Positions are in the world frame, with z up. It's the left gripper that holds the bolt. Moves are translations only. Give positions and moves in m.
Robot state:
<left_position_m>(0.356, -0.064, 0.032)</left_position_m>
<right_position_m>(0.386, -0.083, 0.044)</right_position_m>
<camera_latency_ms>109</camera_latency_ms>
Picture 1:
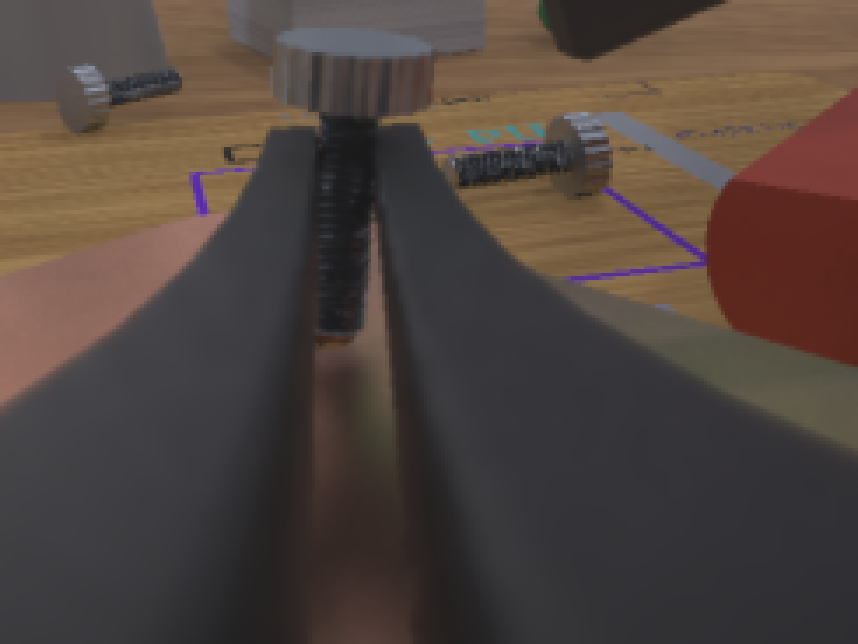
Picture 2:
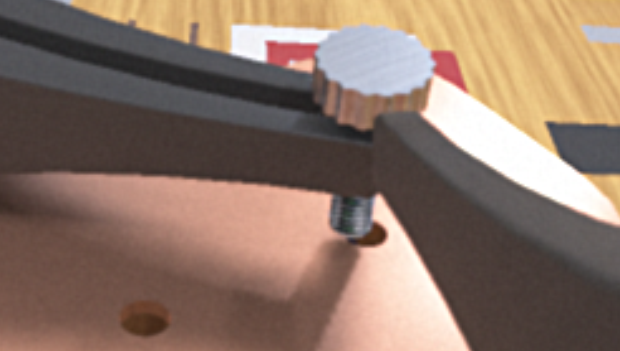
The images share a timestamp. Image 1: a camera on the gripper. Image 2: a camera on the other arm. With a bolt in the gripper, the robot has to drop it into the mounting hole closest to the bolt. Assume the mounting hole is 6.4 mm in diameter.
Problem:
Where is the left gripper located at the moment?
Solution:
(0.356, -0.064, 0.032)
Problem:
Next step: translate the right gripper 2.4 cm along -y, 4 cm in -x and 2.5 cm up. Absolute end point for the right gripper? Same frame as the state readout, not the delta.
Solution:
(0.346, -0.107, 0.069)
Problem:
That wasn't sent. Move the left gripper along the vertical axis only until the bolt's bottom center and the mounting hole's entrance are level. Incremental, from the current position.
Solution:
(0.000, 0.000, -0.002)
